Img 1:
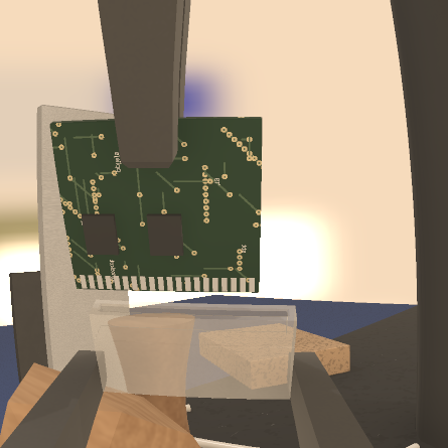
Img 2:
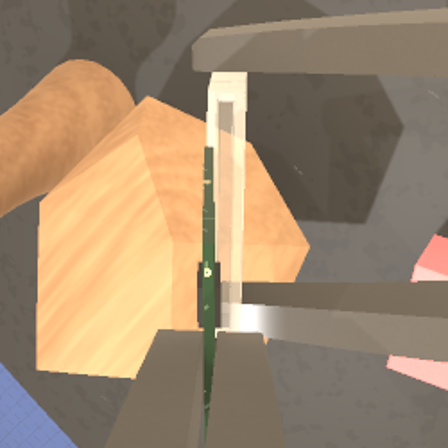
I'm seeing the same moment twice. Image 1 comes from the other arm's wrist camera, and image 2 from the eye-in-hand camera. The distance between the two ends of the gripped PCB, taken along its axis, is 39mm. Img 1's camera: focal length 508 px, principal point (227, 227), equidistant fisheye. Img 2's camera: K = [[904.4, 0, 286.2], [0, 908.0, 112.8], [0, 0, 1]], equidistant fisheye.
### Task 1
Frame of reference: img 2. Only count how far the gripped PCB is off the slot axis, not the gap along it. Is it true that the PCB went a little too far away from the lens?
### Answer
Yes
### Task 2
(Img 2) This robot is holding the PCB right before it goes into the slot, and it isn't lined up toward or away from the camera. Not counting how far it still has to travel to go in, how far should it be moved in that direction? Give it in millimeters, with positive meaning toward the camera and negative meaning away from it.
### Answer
+6.3 mm
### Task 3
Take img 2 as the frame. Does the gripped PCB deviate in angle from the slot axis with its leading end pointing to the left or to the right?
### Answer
left
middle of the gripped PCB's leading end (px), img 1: (165, 289)
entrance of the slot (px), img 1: (192, 310)
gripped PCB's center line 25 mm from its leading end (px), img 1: (157, 186)
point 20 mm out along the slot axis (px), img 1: (188, 228)
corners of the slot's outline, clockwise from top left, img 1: (101, 304), (287, 309), (287, 315), (99, 309)
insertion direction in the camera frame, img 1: [0.00, 0.91, 0.41]
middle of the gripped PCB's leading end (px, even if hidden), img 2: (209, 261)
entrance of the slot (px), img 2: (223, 221)
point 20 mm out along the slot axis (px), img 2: (218, 270)
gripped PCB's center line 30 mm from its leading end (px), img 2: (209, 350)
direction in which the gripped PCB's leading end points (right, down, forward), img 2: [-0.08, -0.27, 0.96]
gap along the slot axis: 0.0038 m
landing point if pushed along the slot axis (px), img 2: (210, 252)
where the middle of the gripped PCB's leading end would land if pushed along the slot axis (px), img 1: (166, 304)
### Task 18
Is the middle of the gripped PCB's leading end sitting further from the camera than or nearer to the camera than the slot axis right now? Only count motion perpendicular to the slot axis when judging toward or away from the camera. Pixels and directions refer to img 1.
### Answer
further
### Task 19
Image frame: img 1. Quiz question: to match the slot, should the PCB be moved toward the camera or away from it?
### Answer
Toward it
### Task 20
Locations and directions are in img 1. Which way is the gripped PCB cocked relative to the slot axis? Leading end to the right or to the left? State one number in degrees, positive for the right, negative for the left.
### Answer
1
